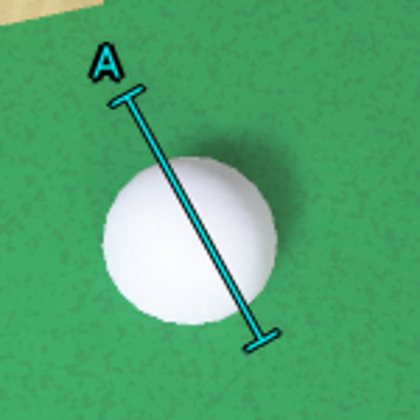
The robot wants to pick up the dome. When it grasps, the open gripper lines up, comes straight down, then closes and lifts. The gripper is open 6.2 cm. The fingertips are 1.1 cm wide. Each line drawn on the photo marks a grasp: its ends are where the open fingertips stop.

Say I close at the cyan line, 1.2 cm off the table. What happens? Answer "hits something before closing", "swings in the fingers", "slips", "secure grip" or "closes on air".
slips
